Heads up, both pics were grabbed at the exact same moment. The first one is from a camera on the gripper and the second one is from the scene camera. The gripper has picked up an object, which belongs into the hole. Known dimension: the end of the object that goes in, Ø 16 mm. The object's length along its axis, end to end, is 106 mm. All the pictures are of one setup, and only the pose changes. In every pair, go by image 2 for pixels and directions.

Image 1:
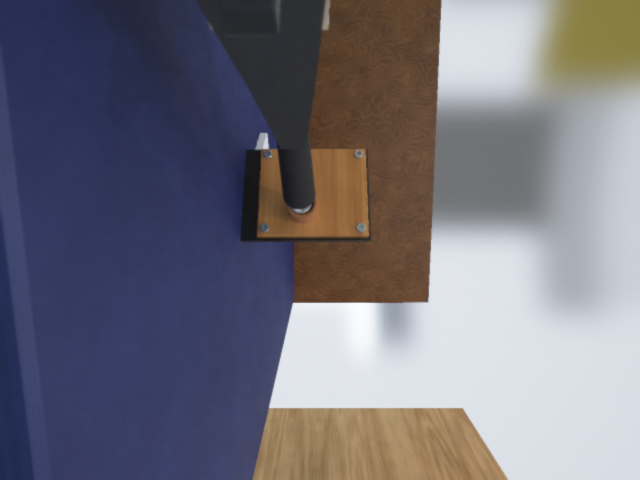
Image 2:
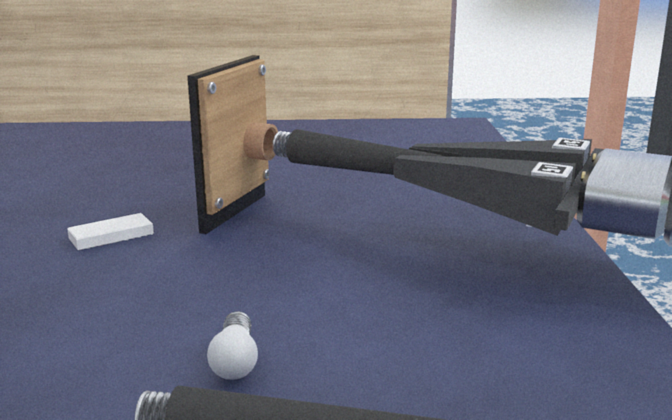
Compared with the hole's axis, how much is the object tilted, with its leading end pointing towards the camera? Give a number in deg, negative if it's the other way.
-4

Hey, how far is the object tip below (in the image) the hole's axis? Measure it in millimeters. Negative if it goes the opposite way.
0
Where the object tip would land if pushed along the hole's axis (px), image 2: [272, 142]

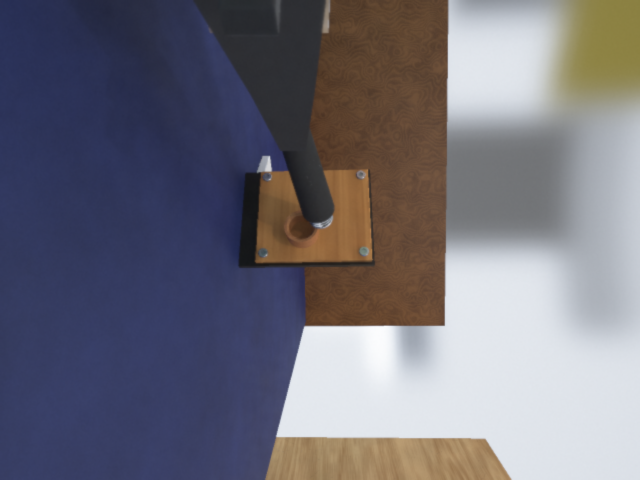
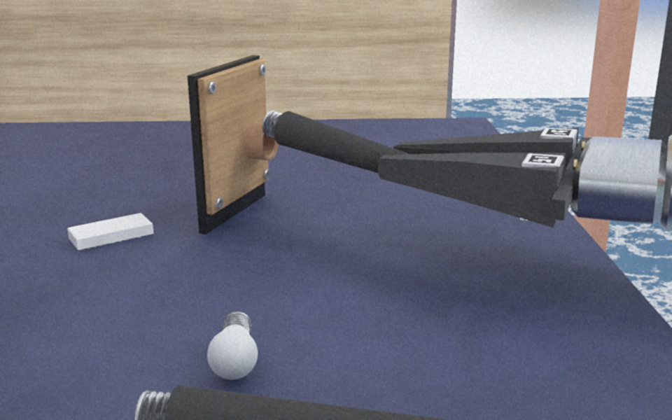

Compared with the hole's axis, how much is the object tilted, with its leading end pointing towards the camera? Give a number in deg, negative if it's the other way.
-7

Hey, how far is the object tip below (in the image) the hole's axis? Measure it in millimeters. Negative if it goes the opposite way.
-12
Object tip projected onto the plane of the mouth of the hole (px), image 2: [266, 122]

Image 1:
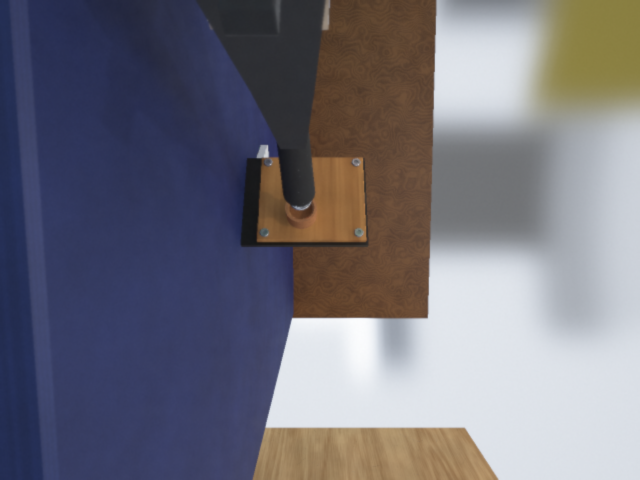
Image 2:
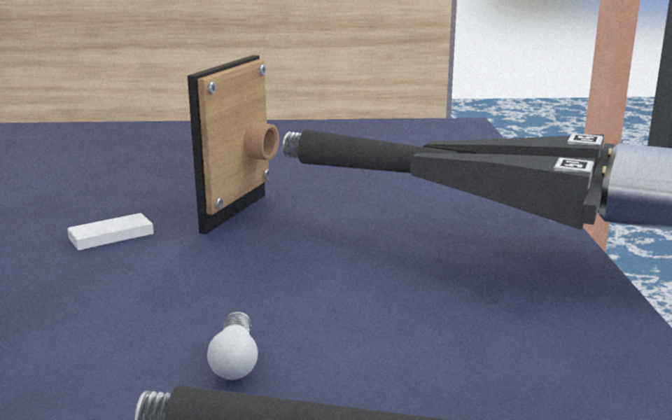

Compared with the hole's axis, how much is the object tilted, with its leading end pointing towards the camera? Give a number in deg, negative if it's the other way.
0

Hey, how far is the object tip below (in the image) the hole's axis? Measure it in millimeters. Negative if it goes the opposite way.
0
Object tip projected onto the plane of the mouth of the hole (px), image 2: [270, 142]

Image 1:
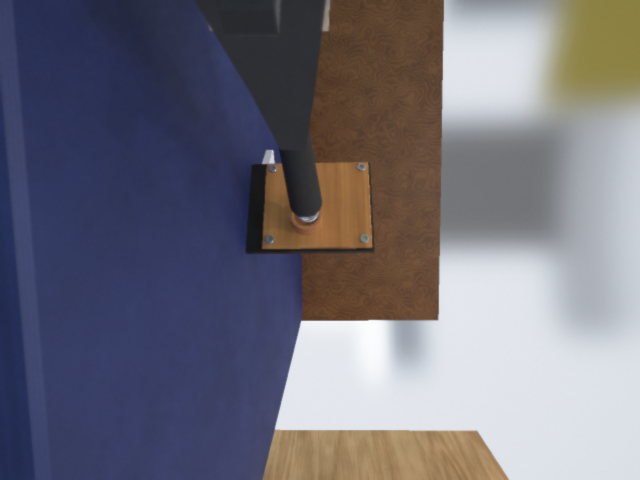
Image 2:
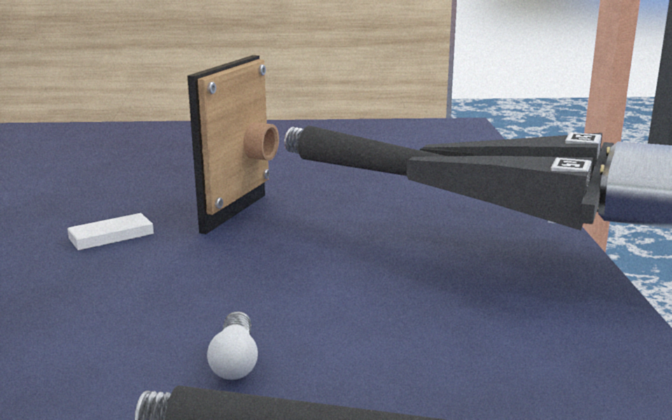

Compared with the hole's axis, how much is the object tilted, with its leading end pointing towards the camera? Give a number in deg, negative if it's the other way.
-5

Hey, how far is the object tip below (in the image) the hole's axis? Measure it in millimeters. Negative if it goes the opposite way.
-3
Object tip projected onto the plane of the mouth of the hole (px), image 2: [273, 137]

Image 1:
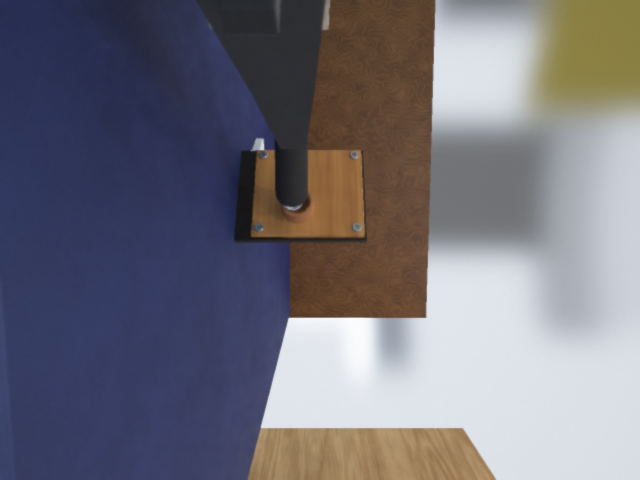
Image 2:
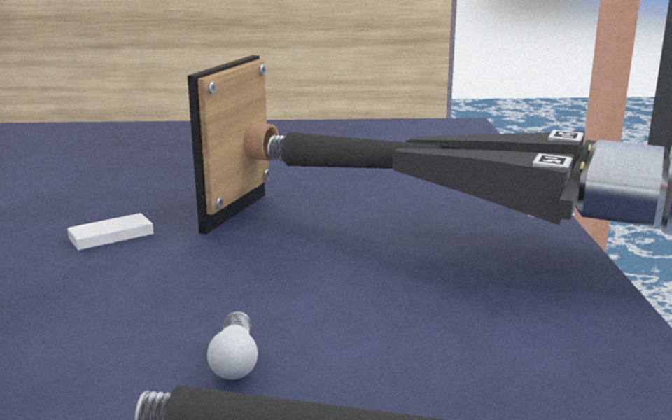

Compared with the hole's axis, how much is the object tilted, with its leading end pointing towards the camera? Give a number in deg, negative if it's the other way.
-1

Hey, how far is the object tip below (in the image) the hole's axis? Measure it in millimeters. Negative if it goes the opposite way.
+3
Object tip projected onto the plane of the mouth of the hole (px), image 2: [270, 147]

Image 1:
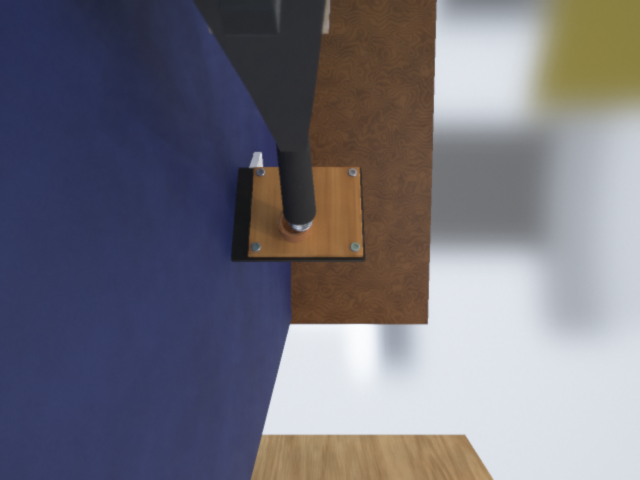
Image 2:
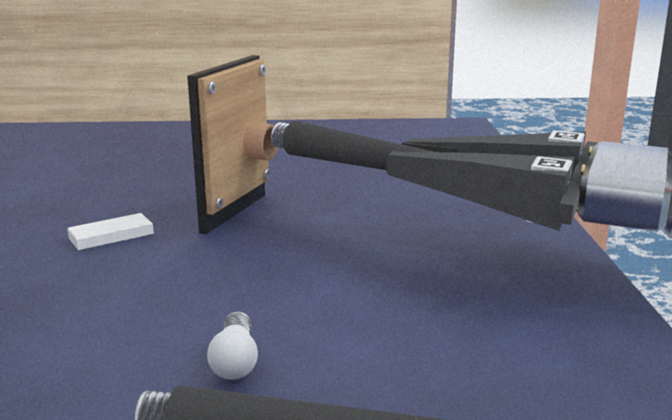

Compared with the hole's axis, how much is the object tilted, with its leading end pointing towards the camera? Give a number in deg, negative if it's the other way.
-10

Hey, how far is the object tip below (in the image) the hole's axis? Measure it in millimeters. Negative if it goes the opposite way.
-5
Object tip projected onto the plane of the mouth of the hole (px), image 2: [272, 134]
